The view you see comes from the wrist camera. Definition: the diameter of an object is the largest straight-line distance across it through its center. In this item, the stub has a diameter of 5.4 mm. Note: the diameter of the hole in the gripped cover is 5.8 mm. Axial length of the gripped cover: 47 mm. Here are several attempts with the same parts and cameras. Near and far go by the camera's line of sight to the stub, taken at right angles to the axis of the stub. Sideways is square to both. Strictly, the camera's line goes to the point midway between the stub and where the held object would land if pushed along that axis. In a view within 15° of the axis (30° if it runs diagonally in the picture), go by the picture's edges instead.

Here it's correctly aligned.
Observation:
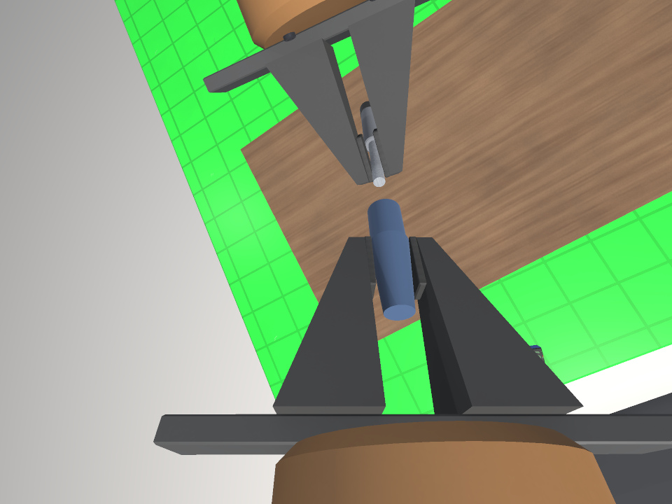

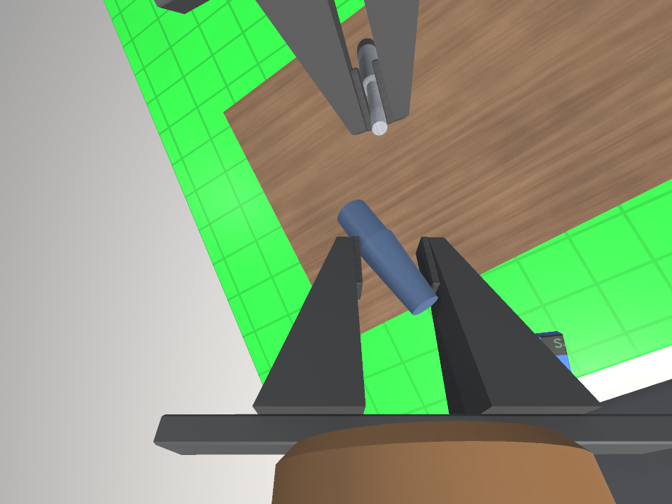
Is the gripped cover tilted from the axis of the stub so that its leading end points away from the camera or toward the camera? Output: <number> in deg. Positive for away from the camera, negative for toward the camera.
-6

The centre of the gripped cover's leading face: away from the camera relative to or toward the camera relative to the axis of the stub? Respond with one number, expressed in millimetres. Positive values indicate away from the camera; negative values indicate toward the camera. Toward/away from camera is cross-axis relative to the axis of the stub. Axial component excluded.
+27
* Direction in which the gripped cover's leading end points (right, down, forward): [-0.48, -0.71, 0.51]

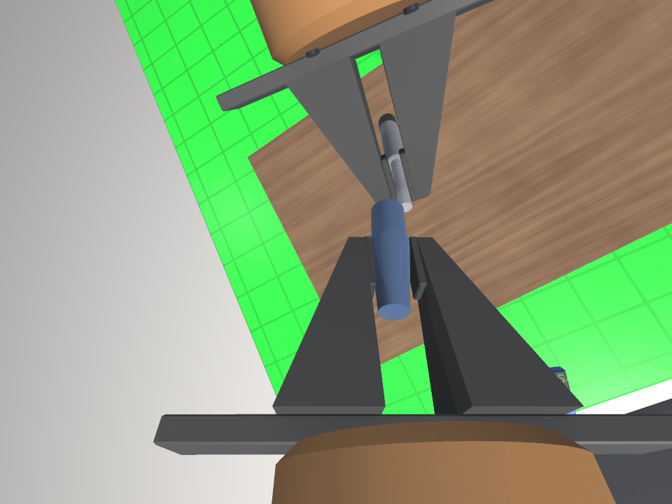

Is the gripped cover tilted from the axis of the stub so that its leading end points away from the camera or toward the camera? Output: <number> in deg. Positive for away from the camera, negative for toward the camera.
+2

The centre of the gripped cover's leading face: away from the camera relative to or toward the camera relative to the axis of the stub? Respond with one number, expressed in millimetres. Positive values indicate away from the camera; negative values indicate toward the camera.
-3
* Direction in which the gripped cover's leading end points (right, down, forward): [0.06, -0.75, 0.65]

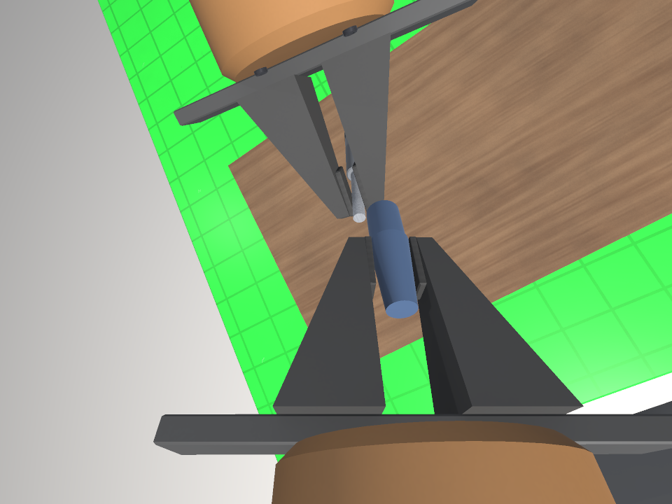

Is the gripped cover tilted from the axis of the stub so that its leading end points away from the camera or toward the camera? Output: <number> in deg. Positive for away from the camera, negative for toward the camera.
+3

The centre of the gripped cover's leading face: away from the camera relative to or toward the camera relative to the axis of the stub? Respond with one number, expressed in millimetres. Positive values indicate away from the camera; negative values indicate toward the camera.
-4
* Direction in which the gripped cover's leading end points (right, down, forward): [-0.02, -0.72, 0.69]

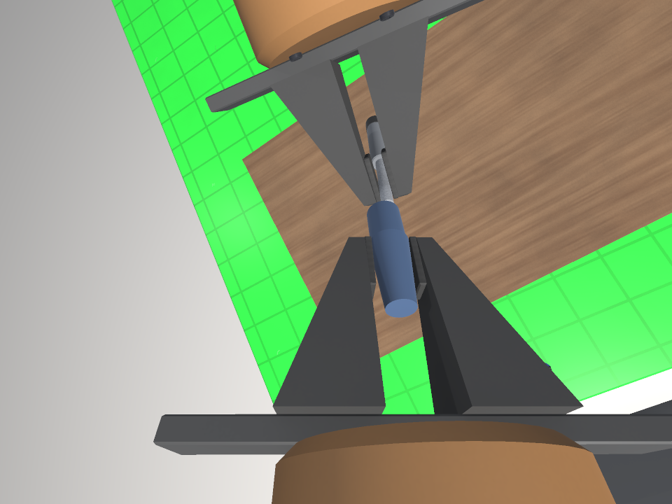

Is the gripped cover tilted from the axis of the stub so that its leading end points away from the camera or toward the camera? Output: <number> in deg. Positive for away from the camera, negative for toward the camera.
+4

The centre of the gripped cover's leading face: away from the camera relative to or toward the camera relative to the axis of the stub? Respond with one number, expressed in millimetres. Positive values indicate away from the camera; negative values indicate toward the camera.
-3
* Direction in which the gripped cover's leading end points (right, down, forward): [-0.01, -0.71, 0.71]

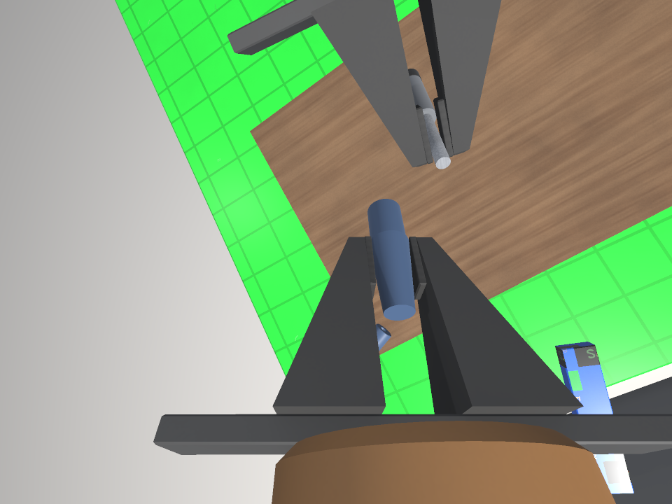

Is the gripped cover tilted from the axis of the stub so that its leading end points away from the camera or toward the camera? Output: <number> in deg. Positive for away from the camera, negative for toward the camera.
+3

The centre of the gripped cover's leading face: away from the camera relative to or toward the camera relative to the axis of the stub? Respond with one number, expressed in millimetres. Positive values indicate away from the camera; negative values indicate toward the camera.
+10
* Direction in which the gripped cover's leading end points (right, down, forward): [0.00, -0.76, 0.65]

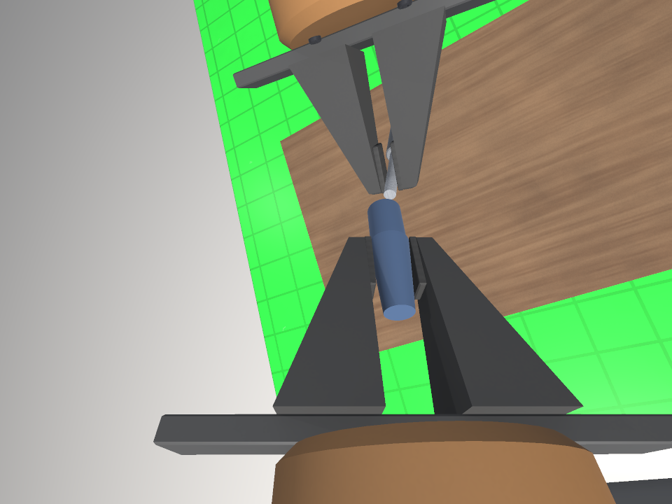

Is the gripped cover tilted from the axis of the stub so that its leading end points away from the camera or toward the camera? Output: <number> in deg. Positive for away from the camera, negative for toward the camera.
+1

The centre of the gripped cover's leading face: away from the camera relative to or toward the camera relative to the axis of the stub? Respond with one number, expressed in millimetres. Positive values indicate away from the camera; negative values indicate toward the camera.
-1
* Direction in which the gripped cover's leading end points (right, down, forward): [0.00, -0.76, 0.65]
